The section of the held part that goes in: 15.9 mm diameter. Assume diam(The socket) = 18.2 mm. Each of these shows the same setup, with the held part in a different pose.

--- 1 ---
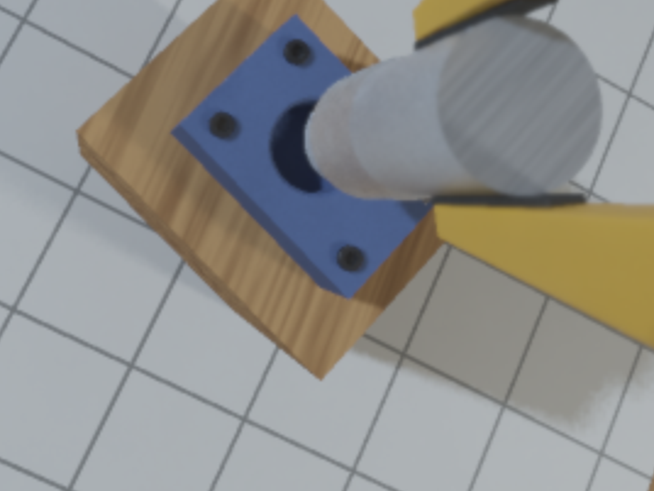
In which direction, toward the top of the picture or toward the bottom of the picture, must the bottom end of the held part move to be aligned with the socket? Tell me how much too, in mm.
0.0 mm
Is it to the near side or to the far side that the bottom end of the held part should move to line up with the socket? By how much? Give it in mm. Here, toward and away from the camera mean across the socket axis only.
0.0 mm
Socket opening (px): (317, 146)
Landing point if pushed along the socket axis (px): (317, 146)

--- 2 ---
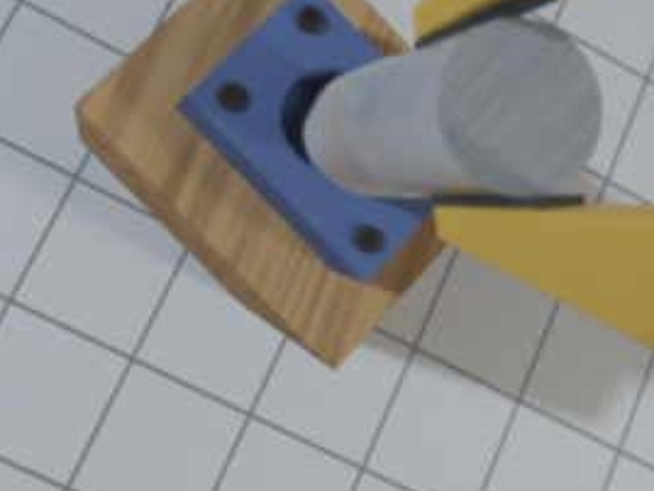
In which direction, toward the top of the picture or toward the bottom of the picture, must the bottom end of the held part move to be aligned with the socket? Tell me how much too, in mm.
3.5 mm up
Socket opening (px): (333, 119)
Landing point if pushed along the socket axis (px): (334, 138)

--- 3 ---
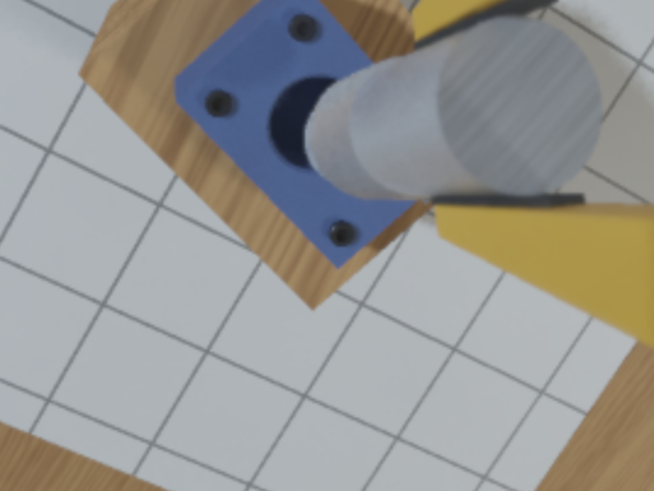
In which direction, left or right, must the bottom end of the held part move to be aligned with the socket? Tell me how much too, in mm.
2.6 mm left
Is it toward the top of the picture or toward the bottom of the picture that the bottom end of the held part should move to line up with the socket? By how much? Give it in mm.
1.0 mm down
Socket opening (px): (318, 124)
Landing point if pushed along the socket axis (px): (332, 119)

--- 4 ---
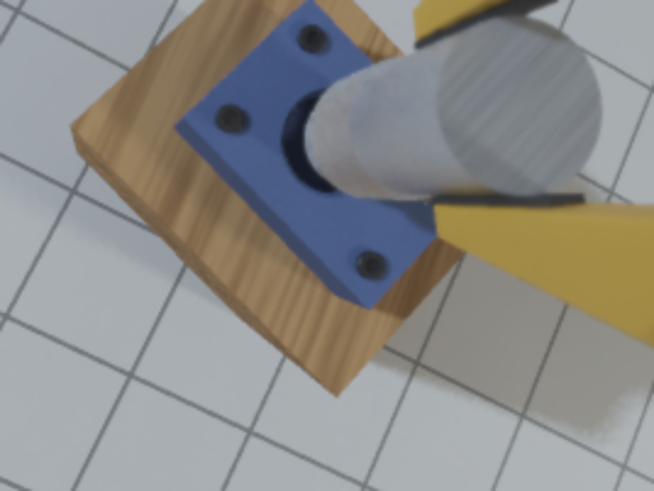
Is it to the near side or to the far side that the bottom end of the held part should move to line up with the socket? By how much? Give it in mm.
1.0 mm to the near side
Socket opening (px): (335, 142)
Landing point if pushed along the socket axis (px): (340, 141)

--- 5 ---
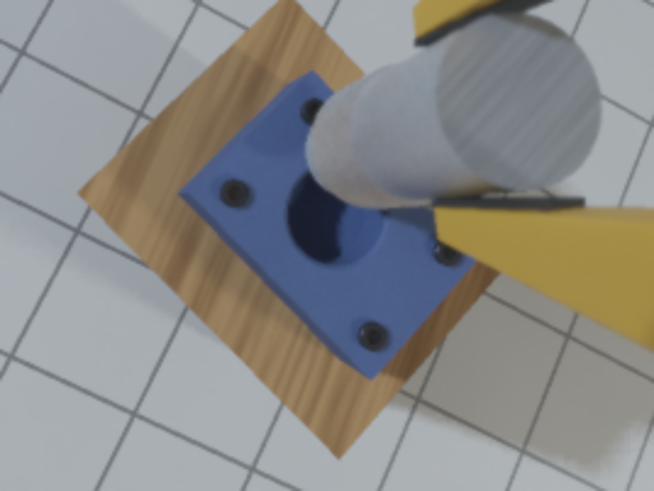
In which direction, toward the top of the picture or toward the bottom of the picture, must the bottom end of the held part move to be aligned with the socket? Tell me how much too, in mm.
10.7 mm down
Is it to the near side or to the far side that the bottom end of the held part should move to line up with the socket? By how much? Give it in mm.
0.2 mm to the near side
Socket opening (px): (337, 214)
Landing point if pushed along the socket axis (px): (335, 154)

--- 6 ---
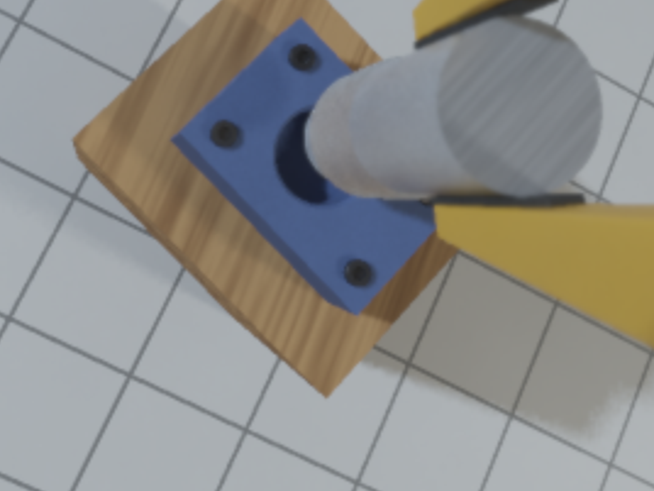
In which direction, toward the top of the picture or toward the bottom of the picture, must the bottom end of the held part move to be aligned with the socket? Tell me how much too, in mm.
2.3 mm down
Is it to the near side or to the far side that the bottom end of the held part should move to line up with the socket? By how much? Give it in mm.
1.1 mm to the near side
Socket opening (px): (324, 155)
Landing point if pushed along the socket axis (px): (327, 142)

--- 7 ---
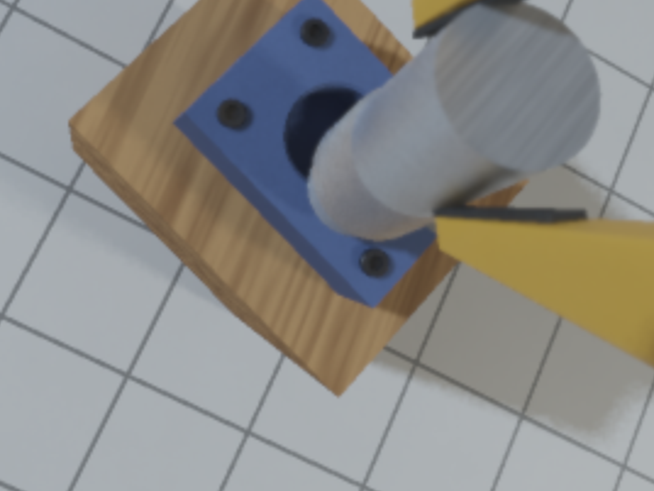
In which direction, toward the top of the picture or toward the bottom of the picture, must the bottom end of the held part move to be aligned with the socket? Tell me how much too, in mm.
9.1 mm up
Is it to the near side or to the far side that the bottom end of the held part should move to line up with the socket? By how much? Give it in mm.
0.4 mm to the near side
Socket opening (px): (338, 137)
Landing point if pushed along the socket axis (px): (347, 190)

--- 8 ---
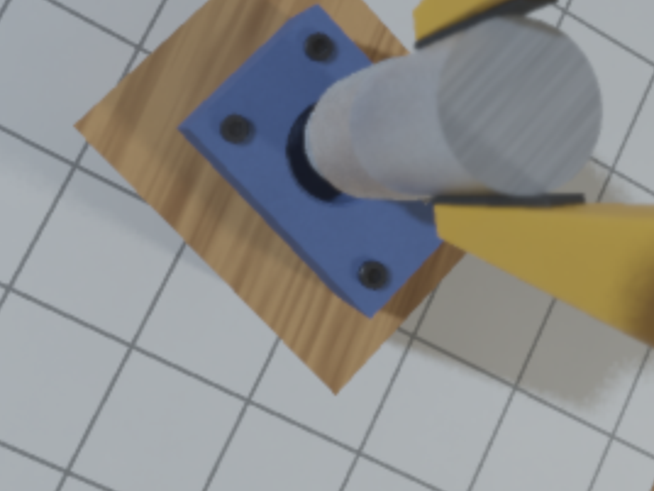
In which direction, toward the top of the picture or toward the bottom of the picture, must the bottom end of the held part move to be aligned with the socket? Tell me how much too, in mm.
2.1 mm down
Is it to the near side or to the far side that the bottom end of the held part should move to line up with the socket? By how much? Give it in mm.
0.2 mm to the near side
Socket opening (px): (340, 151)
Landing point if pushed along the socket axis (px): (342, 139)
